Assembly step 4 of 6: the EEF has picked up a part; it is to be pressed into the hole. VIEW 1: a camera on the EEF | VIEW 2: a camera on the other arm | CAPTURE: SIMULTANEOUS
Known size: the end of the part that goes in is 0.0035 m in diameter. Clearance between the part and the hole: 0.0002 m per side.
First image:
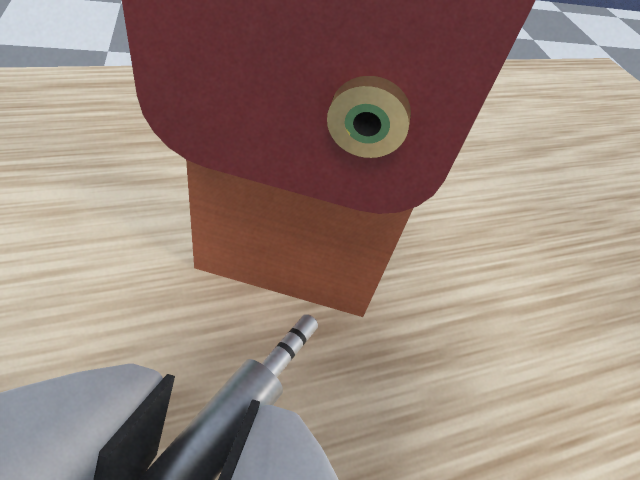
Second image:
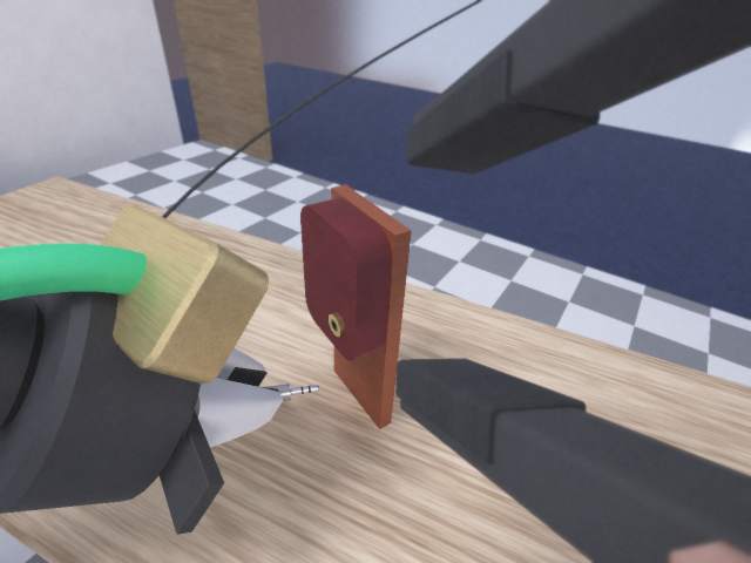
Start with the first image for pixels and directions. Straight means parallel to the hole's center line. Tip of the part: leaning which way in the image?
Right
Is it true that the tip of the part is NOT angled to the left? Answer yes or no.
yes
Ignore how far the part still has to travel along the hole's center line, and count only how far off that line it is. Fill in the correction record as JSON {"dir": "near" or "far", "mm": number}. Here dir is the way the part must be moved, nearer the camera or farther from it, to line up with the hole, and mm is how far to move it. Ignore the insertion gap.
{"dir": "near", "mm": 36.8}
